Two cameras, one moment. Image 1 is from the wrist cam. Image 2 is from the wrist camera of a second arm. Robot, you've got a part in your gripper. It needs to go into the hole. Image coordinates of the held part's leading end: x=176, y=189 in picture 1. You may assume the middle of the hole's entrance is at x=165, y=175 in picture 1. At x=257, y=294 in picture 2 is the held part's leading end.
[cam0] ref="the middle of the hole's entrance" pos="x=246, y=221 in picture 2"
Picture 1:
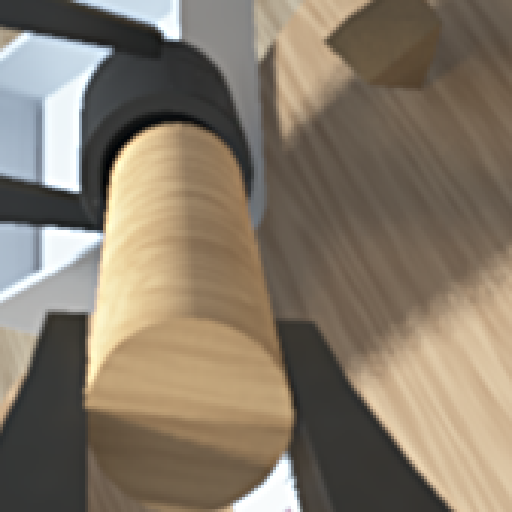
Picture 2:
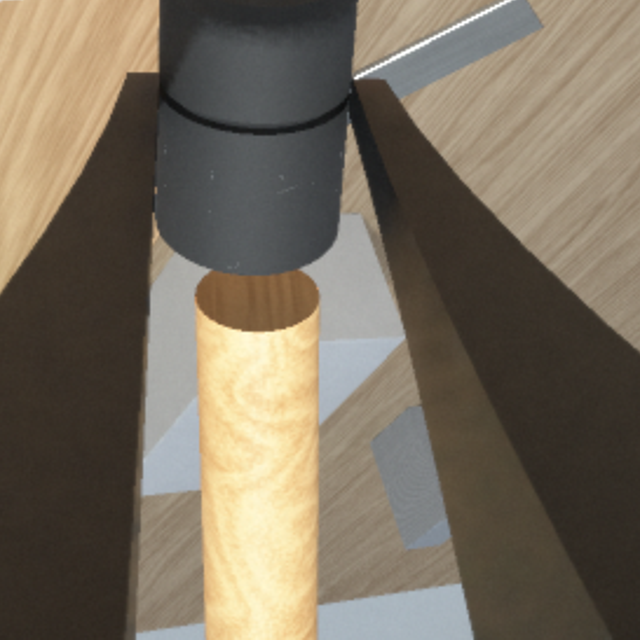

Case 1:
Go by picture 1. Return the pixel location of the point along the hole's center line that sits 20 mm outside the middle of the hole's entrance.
x=171, y=218

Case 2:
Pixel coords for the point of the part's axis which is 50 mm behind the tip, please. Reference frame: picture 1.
x=182, y=297

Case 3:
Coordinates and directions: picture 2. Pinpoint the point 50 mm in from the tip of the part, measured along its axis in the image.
x=260, y=563

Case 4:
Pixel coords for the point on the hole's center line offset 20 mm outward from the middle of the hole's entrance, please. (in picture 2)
x=240, y=335

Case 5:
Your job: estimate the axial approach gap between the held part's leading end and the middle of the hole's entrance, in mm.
12.9 mm

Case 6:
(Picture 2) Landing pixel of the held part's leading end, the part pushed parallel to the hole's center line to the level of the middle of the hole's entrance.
x=261, y=219

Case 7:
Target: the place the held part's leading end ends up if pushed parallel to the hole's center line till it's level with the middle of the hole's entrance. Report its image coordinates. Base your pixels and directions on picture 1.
x=172, y=162

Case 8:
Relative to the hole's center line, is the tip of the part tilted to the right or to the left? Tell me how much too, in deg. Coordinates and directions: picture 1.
Right, 2 degrees

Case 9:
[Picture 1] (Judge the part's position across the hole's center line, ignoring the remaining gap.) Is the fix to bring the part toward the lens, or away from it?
Away from the lens, 1.8 mm.

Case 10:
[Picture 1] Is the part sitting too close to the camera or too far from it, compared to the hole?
Too close

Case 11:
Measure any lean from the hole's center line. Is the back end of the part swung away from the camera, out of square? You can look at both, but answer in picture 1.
No

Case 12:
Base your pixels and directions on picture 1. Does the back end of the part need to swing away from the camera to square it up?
Yes

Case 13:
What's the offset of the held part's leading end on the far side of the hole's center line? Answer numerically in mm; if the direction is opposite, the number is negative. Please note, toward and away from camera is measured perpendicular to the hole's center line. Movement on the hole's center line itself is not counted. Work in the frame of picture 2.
0.8
